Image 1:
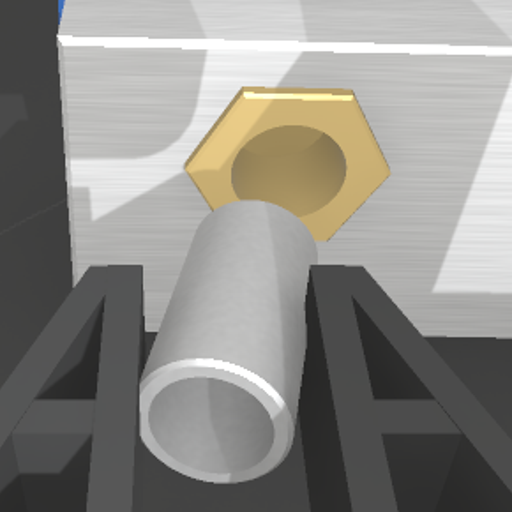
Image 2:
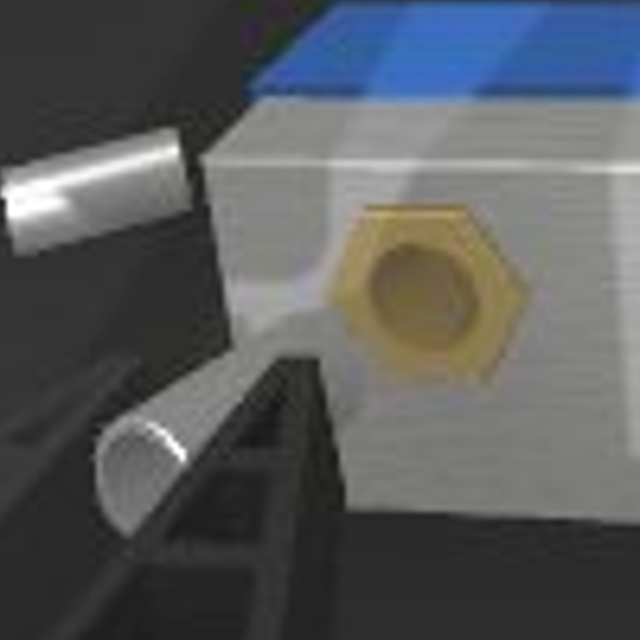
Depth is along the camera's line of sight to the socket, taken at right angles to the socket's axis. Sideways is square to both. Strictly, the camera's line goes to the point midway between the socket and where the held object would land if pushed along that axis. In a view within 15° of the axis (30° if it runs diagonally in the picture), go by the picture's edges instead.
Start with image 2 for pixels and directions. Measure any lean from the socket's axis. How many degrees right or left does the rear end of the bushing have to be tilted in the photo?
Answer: 15° right.

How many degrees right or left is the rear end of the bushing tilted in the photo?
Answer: 15° left.

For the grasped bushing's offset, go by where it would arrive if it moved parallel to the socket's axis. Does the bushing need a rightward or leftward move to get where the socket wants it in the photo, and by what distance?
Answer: Rightward, 4.6 mm

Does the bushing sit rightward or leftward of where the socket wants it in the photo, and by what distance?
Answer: Leftward, 4.6 mm

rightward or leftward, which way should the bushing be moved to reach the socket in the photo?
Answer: rightward
